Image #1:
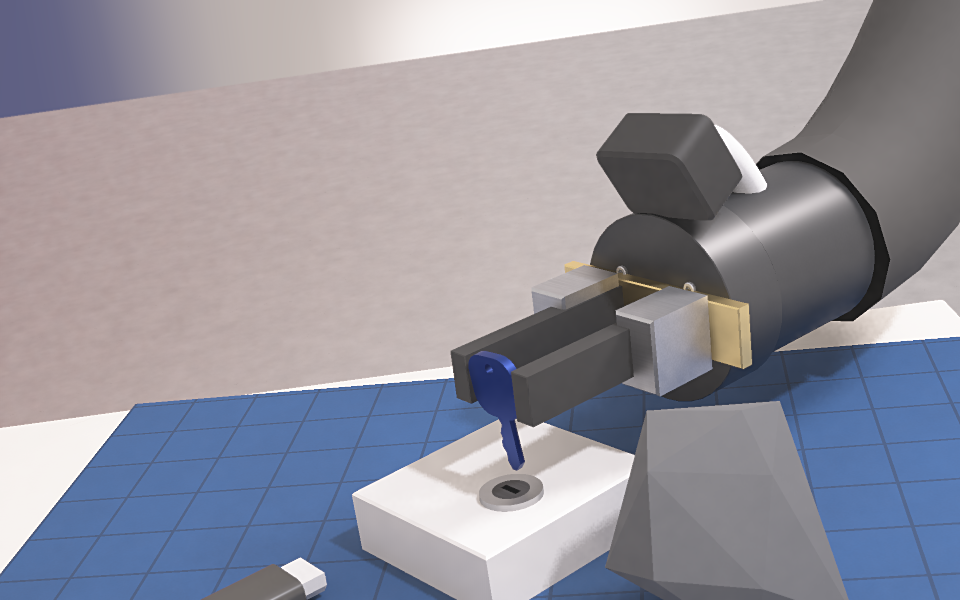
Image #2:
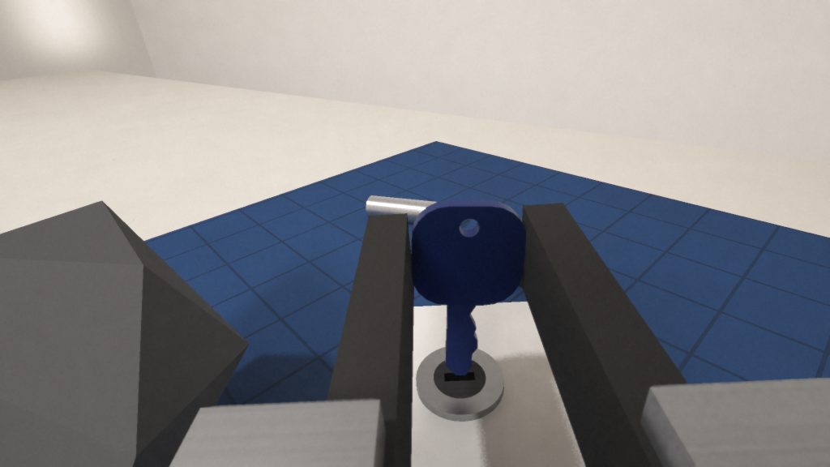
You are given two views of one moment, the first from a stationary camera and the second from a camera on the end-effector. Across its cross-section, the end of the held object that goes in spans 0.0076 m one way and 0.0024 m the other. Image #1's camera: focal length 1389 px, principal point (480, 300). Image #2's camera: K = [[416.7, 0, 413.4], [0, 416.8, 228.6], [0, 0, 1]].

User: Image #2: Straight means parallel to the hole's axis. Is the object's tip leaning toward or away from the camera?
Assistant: It's leaning toward the camera.
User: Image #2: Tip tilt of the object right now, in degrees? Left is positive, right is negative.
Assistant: +3°
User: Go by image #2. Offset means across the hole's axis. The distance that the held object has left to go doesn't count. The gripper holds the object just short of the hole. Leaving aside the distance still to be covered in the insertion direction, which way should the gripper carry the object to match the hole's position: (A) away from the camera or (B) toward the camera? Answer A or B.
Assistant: A
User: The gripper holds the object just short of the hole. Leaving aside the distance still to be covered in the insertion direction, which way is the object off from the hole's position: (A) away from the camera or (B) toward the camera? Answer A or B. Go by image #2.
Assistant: B
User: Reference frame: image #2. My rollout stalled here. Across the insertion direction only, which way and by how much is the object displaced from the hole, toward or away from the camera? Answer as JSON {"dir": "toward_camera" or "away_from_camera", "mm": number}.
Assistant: {"dir": "toward_camera", "mm": 4.2}
